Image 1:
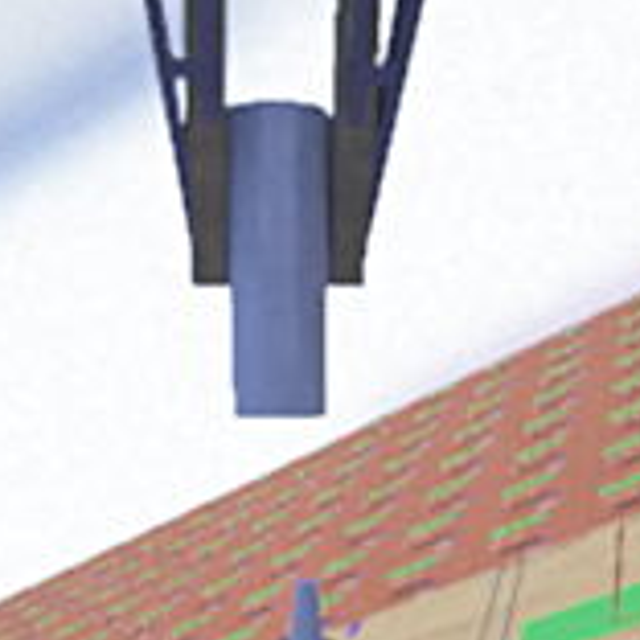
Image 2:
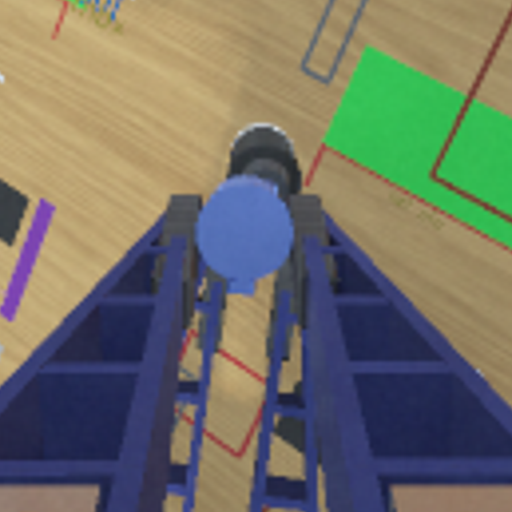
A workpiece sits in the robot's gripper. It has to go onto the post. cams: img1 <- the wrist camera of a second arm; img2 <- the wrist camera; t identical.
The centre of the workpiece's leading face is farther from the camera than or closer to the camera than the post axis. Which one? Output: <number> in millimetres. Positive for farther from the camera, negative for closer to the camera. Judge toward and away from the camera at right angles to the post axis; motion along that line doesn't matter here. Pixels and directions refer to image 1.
+0.8
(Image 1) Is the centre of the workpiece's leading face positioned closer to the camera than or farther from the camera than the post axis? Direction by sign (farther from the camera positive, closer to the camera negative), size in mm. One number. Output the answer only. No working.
+0.8
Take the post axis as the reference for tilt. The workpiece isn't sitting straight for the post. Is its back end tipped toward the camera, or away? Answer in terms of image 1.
Away
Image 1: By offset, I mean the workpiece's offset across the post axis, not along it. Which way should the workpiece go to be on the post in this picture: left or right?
right
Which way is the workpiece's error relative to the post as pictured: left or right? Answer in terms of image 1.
Left
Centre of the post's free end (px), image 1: (306, 582)
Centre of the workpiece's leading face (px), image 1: (279, 418)
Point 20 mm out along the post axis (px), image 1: (307, 457)
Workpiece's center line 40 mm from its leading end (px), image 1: (276, 128)
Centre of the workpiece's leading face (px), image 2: (245, 213)
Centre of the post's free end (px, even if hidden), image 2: (265, 199)
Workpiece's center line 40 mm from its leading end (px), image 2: (244, 231)
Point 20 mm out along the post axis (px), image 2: (266, 215)
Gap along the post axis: 25.9 mm
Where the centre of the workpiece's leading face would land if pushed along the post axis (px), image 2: (246, 194)
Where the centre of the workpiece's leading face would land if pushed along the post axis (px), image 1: (280, 580)
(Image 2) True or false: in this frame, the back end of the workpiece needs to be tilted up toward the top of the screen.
False
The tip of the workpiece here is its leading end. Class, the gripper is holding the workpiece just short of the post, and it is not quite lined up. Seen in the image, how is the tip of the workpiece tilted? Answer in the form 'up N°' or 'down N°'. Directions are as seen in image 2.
down 5.6°
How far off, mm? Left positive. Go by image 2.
4.1 mm
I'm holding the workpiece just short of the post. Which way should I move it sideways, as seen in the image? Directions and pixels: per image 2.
Right.
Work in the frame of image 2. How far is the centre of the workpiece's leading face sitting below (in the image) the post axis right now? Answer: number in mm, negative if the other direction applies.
-1.3
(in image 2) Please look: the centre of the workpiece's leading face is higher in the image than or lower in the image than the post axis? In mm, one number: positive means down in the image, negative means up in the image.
-1.3
